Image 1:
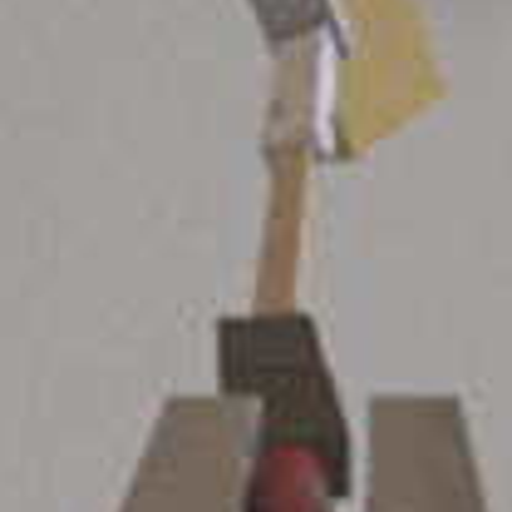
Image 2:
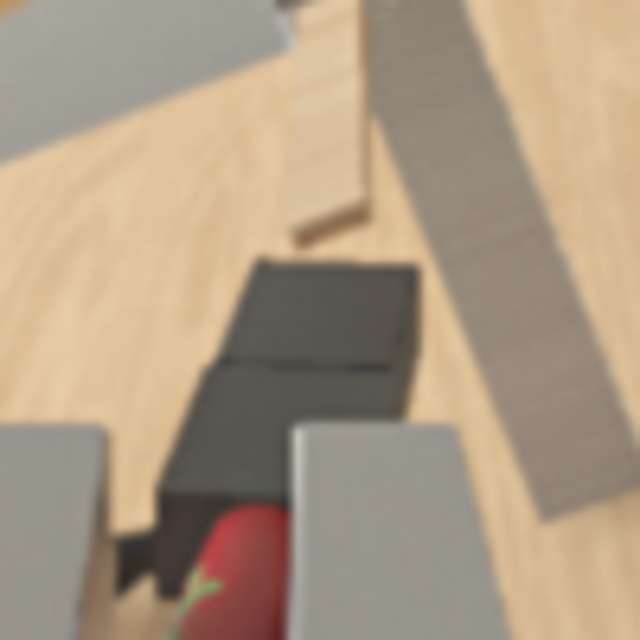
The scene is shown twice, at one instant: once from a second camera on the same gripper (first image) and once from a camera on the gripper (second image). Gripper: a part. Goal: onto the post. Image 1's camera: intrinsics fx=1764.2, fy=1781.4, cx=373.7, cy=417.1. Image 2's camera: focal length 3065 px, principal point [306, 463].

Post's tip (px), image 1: [275, 315]
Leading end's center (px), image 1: [265, 344]
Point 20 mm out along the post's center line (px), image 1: [266, 385]
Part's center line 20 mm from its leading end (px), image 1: [277, 412]
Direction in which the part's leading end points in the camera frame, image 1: [-0.12, -0.35, 0.93]
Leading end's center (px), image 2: [336, 310]
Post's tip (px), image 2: [329, 227]
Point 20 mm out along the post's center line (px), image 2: [327, 325]
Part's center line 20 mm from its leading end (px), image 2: [296, 440]
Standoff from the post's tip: 12.6 mm
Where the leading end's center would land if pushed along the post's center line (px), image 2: [336, 249]
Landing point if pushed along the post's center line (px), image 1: [270, 303]

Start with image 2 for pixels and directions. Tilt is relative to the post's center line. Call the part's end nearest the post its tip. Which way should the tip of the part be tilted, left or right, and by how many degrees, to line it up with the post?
Left, 6.1 degrees

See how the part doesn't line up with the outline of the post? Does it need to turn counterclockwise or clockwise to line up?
counterclockwise

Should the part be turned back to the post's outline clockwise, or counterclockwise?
counterclockwise

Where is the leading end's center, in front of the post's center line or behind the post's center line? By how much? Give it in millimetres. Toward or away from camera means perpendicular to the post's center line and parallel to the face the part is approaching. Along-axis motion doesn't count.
1.4 mm behind

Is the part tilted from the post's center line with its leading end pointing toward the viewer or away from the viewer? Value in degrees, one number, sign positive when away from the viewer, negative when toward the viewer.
-2.7

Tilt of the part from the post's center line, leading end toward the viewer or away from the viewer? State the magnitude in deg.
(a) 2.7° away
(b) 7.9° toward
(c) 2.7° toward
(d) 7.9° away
c

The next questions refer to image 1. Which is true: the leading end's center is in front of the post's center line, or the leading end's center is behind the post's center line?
In front

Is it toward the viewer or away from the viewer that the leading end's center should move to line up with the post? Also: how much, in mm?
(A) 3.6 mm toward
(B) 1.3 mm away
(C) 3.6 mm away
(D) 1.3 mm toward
B
